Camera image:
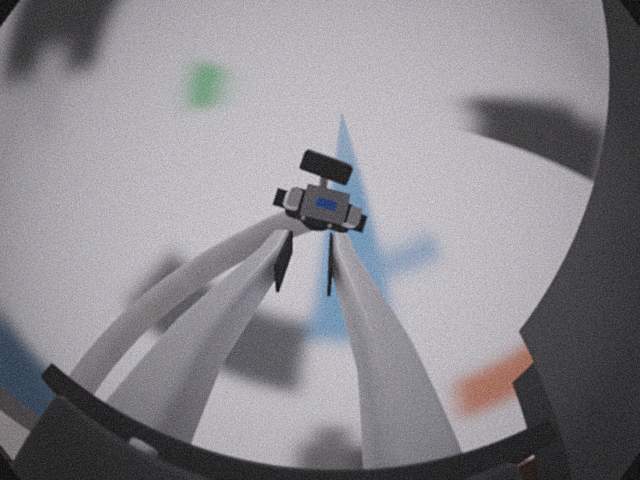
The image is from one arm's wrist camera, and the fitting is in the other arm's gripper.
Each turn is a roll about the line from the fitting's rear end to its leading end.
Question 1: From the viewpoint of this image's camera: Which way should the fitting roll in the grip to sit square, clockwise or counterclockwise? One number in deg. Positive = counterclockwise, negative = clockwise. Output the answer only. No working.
-4
